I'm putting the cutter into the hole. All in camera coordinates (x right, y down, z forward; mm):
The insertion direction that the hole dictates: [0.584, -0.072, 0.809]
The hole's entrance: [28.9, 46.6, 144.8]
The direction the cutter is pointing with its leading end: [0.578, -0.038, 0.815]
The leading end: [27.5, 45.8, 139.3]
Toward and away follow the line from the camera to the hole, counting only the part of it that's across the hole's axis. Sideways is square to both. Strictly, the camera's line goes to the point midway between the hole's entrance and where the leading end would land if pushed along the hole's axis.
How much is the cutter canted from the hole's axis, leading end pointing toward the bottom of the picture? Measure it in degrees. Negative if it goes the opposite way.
1

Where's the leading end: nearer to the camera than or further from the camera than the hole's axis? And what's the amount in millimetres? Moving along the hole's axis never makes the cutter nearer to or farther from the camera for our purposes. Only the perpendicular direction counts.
2.3 mm nearer

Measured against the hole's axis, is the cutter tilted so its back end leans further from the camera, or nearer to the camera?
Nearer
